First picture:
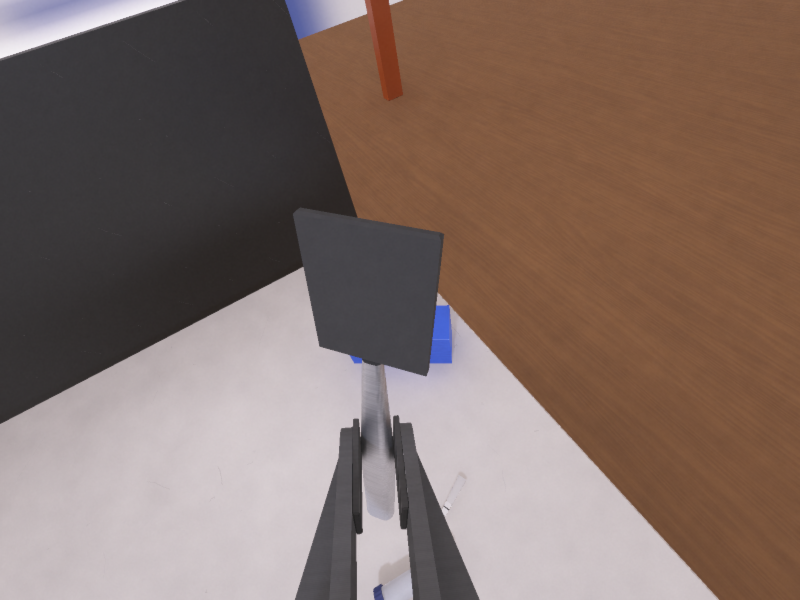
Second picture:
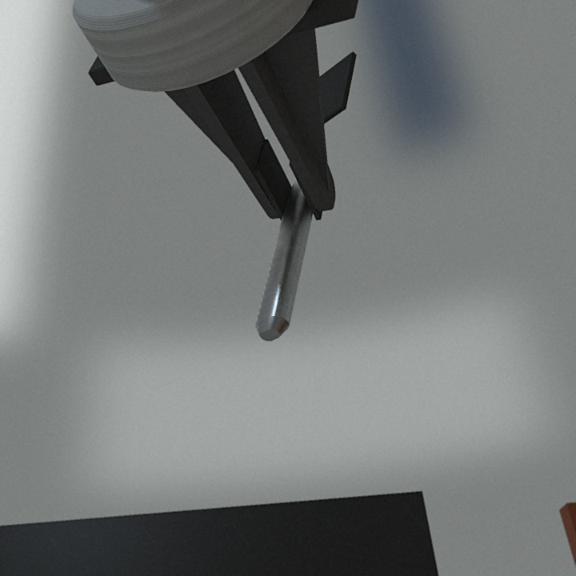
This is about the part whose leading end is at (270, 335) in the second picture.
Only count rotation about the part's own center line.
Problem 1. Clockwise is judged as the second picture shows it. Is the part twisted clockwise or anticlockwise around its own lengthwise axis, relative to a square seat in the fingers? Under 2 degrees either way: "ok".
anticlockwise
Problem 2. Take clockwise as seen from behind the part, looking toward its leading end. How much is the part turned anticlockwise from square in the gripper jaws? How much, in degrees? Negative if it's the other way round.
-24.3
